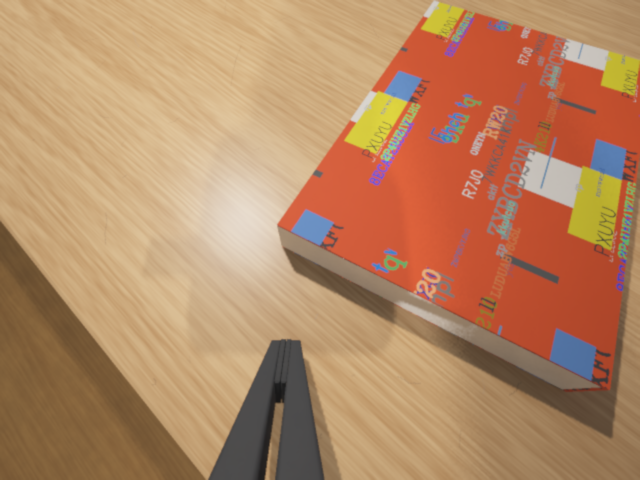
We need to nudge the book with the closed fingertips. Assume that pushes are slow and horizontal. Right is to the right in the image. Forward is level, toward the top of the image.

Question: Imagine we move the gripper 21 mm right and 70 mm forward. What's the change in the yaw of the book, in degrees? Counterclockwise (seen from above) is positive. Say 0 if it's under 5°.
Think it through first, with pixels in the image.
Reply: The push goes from (286, 348) to (335, 200).
In the image, it goes mostly up.
The center of mass is at (483, 146). Projected to the push's height, it's at (478, 154).
The push's line passes left of the center of mass.
Pushing up, left of the center of mass, turns it clockwise.
Answer: -11
